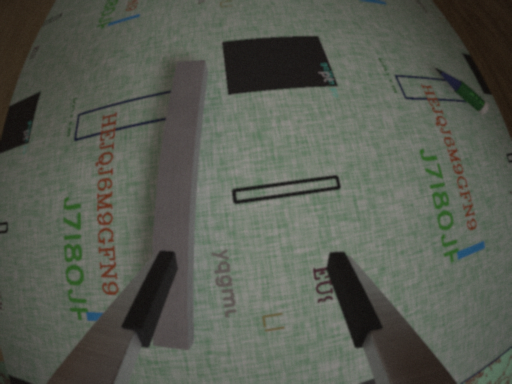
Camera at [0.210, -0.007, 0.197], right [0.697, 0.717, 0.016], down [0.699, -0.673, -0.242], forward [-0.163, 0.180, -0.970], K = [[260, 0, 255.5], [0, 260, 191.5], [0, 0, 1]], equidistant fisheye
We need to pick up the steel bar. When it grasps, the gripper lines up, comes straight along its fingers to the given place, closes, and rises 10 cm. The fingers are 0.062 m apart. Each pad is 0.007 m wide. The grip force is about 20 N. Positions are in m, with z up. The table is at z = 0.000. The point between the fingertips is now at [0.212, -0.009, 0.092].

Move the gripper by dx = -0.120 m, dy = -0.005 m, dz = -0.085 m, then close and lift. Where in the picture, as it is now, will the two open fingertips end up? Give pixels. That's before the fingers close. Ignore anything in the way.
[116, 155] and [183, 152]

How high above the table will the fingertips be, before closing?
0.007 m

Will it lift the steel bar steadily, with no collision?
No.

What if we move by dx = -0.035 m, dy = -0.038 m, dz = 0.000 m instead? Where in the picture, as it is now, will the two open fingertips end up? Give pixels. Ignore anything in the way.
[76, 254] and [200, 265]

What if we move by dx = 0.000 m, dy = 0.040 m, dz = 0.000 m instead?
[246, 194] and [383, 195]

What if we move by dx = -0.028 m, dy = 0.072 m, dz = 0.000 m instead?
[254, 107] and [375, 114]

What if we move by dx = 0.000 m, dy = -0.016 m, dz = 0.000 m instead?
[151, 284] and [300, 288]
